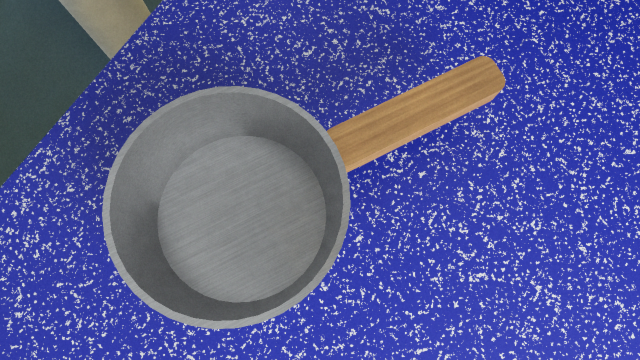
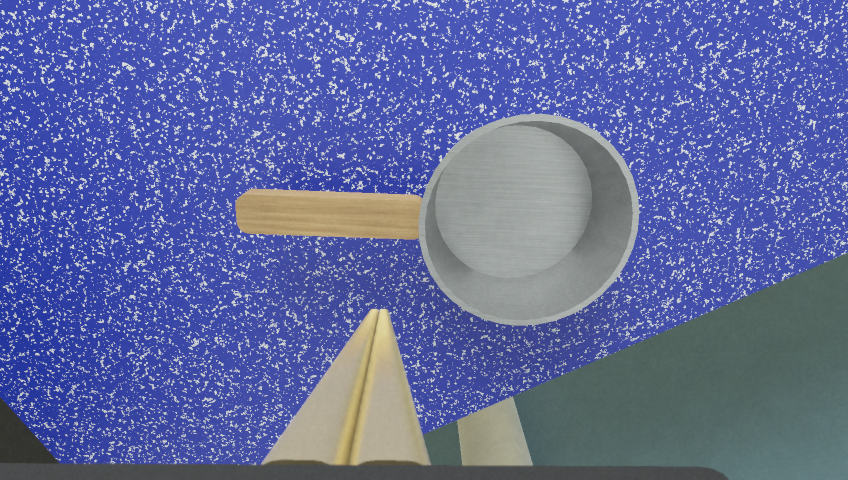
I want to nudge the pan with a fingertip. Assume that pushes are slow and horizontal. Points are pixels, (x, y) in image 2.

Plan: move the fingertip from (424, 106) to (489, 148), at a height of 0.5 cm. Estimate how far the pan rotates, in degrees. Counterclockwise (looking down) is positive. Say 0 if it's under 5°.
-14
